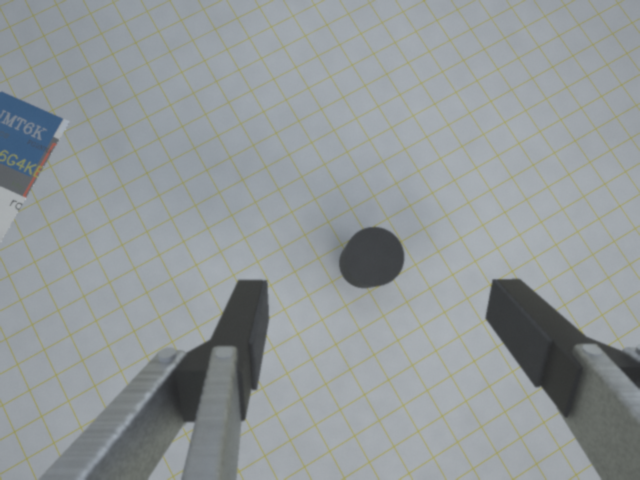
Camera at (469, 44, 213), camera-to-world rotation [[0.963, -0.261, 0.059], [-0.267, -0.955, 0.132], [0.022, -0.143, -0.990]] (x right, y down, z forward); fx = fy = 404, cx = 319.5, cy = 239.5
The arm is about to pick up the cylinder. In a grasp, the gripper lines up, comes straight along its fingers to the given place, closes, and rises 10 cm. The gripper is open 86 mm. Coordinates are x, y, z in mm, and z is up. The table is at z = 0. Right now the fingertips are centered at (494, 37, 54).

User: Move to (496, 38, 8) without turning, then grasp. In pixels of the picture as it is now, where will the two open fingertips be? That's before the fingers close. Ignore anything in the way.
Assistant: (280, 295) and (451, 295)

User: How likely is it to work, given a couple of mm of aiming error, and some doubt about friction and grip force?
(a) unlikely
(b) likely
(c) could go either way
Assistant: a

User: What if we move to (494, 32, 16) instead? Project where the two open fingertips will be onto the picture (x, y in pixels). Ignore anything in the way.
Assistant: (279, 309) and (457, 308)

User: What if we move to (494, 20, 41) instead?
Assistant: (281, 338) and (487, 337)

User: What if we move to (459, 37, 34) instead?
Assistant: (193, 322) and (391, 320)
